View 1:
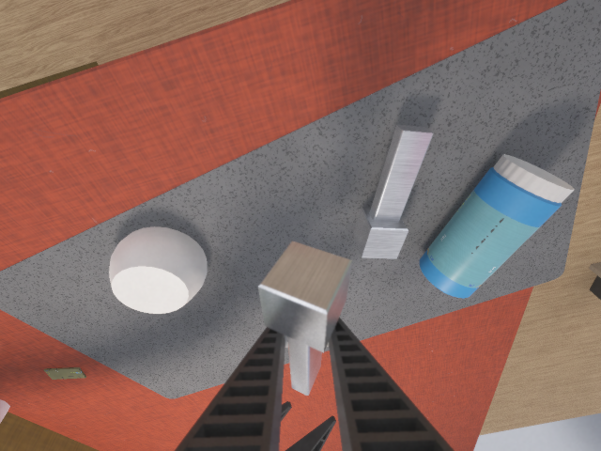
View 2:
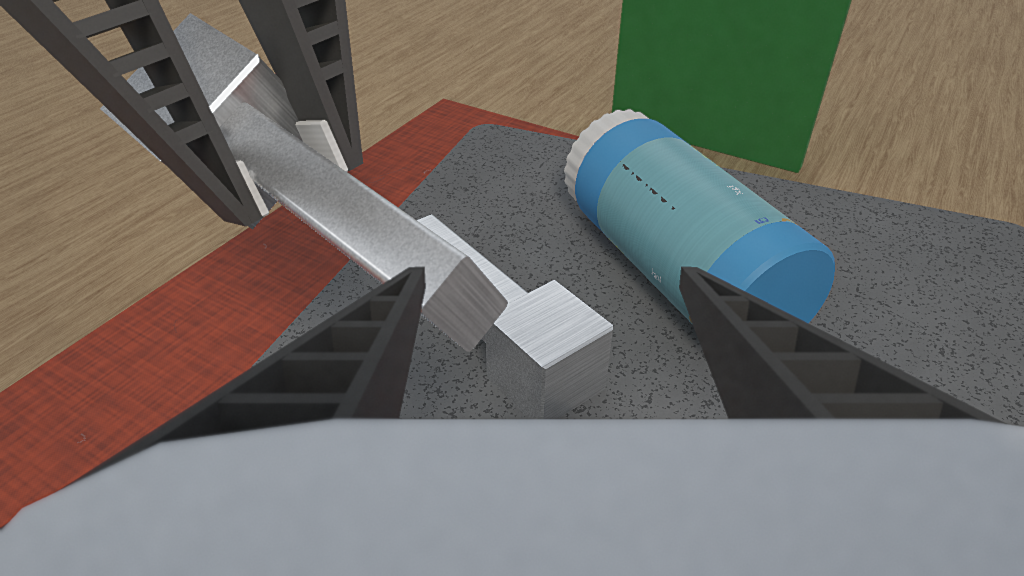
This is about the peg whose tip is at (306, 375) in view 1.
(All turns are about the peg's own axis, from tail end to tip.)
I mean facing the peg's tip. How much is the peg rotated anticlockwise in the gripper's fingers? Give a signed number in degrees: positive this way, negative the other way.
27

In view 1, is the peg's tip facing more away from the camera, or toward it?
away

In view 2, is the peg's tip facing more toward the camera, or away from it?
toward

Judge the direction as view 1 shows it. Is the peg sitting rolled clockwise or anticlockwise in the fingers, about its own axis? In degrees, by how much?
27 degrees clockwise
